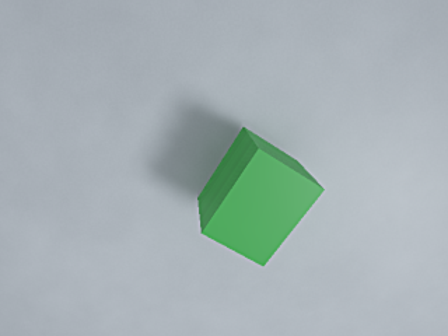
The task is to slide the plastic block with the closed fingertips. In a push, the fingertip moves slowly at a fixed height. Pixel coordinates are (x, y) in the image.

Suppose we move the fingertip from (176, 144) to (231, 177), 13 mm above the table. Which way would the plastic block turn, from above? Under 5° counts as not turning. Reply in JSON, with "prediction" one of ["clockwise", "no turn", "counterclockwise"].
{"prediction": "no turn"}
